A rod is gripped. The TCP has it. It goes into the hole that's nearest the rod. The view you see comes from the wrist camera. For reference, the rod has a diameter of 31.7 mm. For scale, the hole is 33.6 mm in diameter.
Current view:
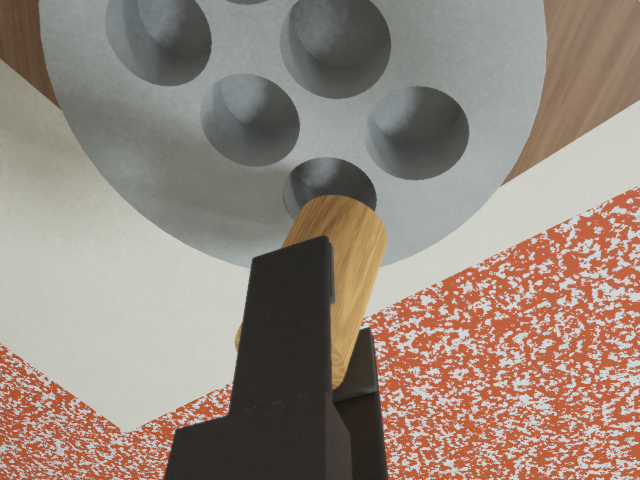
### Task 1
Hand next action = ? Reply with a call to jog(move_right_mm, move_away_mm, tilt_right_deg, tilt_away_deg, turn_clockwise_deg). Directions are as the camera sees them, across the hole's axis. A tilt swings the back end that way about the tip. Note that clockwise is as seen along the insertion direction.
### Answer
jog(-6.3, -3.5, 9, -5, 0)
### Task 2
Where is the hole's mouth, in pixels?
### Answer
[329, 198]
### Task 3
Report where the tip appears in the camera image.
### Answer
[341, 233]
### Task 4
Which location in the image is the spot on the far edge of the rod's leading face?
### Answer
[335, 266]
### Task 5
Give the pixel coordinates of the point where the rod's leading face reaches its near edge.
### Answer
[348, 197]
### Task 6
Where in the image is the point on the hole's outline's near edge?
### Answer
[336, 158]
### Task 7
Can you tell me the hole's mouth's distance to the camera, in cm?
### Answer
21.6 cm
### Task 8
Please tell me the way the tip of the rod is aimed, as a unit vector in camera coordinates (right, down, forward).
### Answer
[0.28, -0.63, 0.73]
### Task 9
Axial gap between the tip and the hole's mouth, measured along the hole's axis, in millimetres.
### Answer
14.1 mm
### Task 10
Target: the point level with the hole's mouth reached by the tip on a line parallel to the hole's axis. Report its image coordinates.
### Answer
[345, 210]
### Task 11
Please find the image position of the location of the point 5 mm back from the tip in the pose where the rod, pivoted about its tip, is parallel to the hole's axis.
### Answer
[339, 242]
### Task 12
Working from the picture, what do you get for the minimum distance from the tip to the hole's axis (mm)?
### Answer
7.2 mm
